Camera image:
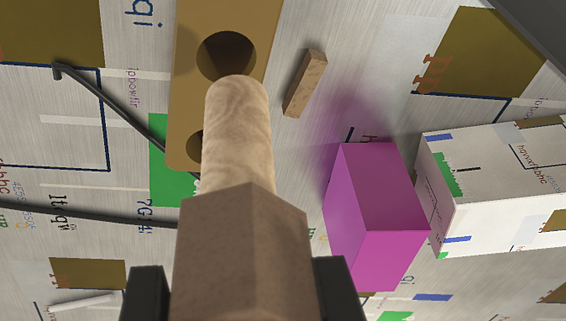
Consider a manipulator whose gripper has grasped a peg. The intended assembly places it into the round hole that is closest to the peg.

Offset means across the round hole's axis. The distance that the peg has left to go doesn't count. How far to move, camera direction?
2.6 mm away from the camera.
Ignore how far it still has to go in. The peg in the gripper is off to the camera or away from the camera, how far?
To the camera, 2.6 mm.
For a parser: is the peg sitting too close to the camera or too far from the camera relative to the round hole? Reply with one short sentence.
It is too close to the camera.
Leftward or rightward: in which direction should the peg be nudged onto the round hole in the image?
Leftward
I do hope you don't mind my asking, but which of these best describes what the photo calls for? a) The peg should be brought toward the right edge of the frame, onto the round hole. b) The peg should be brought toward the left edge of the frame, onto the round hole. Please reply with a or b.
b
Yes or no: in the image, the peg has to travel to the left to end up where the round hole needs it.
Yes
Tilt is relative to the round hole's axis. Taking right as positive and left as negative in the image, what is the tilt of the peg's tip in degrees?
2°
